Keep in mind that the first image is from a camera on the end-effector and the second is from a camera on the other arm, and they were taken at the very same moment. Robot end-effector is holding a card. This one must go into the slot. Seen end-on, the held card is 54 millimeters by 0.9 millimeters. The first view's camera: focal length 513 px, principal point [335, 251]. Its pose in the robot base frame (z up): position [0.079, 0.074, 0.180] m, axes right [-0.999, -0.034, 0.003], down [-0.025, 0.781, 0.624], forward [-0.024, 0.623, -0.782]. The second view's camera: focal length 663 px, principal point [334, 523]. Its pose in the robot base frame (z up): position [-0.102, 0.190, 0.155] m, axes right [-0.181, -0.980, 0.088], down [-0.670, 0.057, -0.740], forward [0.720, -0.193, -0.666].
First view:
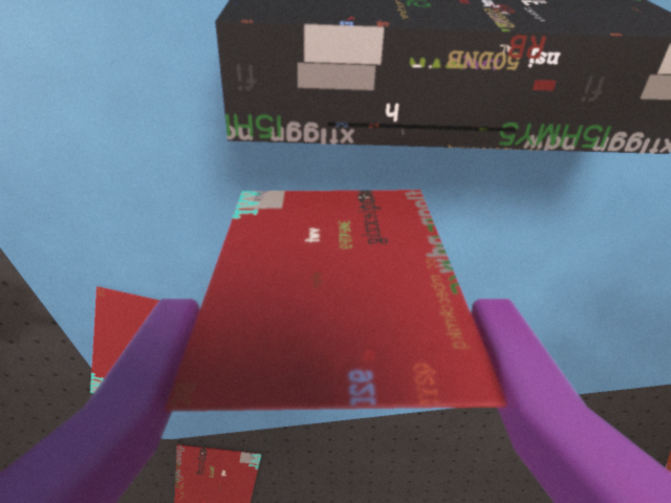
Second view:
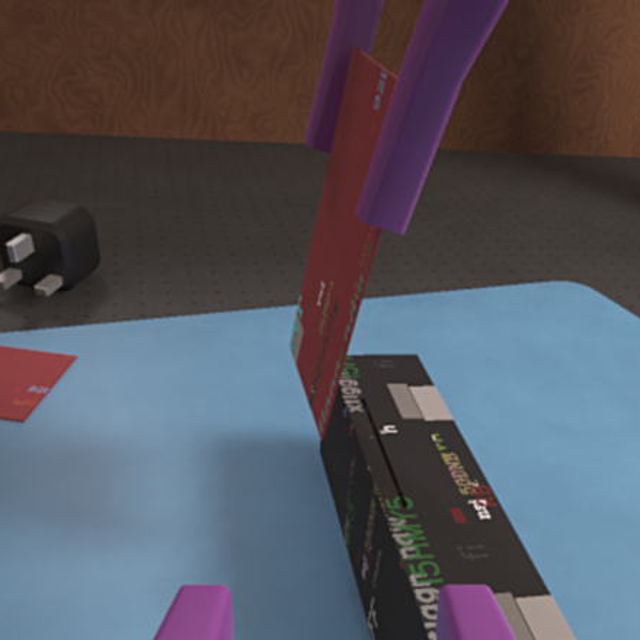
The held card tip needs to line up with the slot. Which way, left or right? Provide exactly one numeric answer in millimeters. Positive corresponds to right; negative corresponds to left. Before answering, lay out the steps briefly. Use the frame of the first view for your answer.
Tip at [331, 191], slot at [421, 127]
Gap along the axis ≈ 4.9 mm
Pushed straight in, it lands at [331, 183]
Its miss has a component of 96.9 px left
Scale that way ≈ 3.36 px/mm
Offset = 96.9 / 3.36 = 28.8 mm
Answer: +28.8

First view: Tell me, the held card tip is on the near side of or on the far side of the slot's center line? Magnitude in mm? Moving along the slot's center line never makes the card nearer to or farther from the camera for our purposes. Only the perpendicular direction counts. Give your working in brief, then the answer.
The first view: tip at [331, 191], slot at [421, 127]
The second view: tip at [304, 388], slot at [381, 447]
Let g be the gap along the axis, d the offset away from the first view's camera, and s the offset to the right in the first view
s ≈ -28.9 mm
In the first view it looks 9.1 mm out along the axis: 0.45 g + 0.87 d + 0.19 s = 9.1
In the second view it looks 14.1 mm out along the axis: 0.82 g - 0.29 d - 0.49 s = 14.1
Solving: g = 5.0 mm, d = 14.2 mm
Answer: 14.2 mm to the far side

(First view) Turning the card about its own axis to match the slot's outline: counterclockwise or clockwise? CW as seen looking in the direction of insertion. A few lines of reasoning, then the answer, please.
Across its tip, its midline runs from [246, 192] to [415, 190]
Matched to the slot, that would run from [246, 189] to [415, 193]
So it's rolled about 2° counterclockwise
Answer: Clockwise

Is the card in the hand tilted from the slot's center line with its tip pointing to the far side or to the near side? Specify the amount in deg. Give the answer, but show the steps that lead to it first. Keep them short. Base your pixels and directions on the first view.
If it were straight, the card would be seen about 32° from end-on
It's seen about 23° from end-on
Its back end leans 32 - 23 = 9° to the near side, so its tip points to the far side
Answer: 9° to the far side

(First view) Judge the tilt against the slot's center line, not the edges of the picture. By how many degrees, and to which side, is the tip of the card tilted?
2° to the left

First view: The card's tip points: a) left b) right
a
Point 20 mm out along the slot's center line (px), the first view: [432, 160]
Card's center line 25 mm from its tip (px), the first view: [332, 229]
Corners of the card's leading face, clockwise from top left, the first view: [246, 190], [415, 189], [415, 192], [246, 193]
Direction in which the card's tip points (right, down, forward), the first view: [-0.02, -0.50, 0.87]
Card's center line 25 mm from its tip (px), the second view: [322, 314]
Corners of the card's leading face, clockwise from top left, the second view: [289, 348], [292, 348], [322, 437], [319, 436]
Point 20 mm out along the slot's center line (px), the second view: [391, 387]
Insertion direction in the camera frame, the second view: [-0.09, 0.74, 0.67]
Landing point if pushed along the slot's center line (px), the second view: [303, 402]

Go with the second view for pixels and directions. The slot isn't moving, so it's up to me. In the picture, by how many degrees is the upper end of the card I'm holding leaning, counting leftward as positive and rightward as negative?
-9°

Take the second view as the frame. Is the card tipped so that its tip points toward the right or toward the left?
Its tip points toward the left.
